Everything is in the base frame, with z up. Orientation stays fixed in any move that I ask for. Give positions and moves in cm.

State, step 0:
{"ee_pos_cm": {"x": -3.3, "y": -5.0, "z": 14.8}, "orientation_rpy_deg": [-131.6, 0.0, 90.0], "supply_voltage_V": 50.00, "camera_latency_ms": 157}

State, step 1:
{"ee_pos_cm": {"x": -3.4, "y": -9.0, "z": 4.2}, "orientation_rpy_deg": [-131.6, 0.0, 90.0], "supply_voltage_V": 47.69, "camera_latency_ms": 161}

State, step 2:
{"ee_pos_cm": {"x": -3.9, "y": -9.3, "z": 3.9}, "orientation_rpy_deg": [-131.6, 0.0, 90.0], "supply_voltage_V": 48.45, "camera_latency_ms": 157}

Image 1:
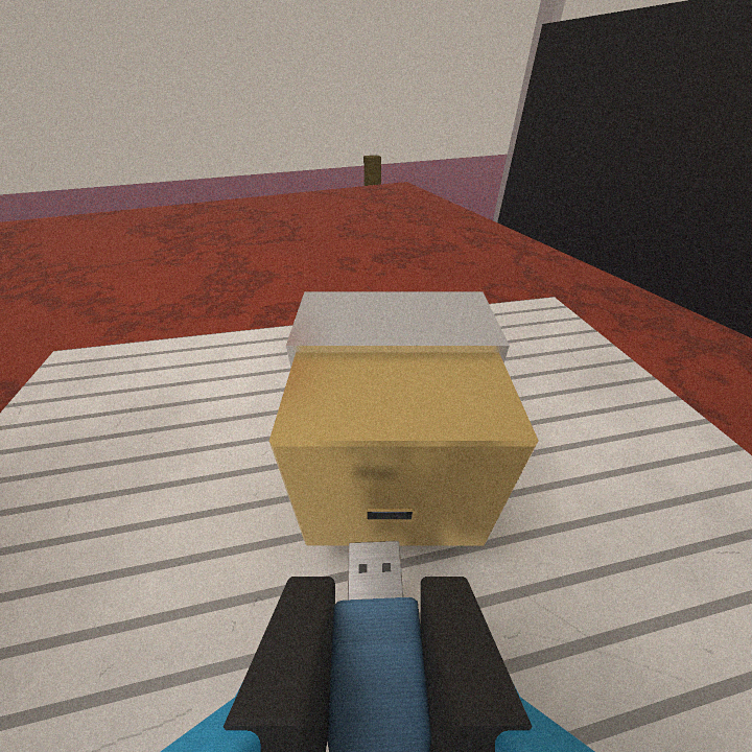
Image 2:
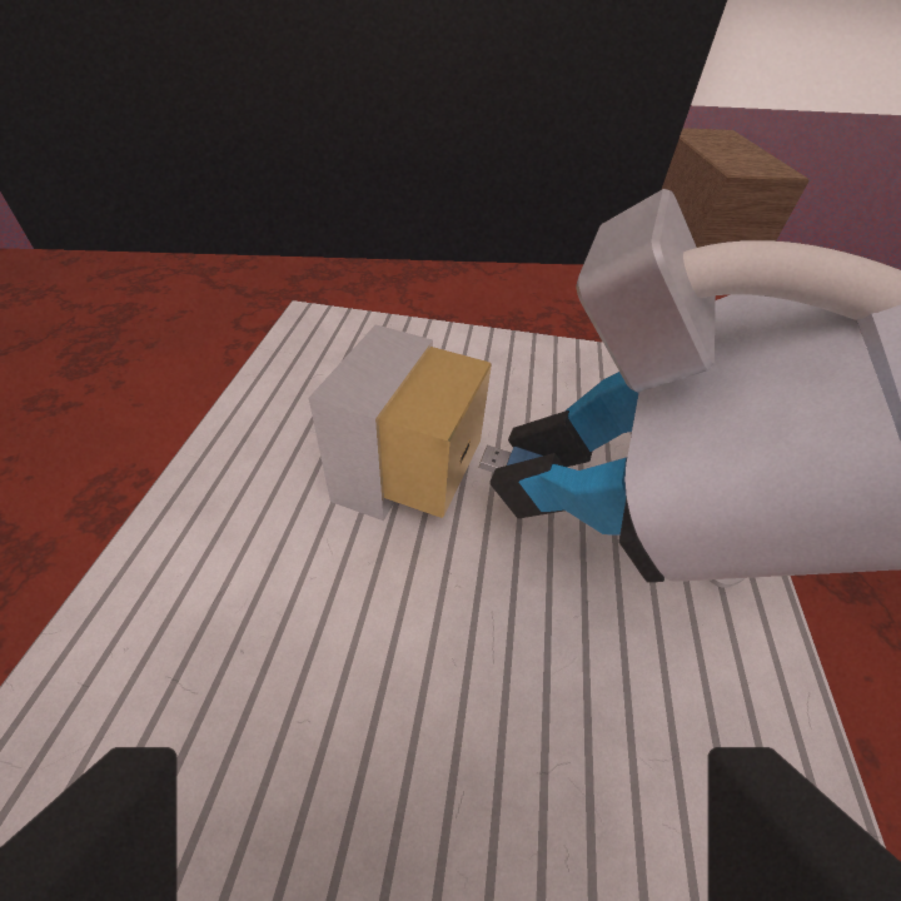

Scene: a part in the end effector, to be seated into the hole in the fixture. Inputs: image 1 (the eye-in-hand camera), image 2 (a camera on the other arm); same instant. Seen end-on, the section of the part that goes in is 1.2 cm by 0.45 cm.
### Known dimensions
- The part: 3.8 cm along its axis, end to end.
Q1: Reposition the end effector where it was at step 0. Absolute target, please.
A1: {"x": -3.3, "y": -5.0, "z": 14.8}
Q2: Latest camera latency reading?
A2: 157 ms
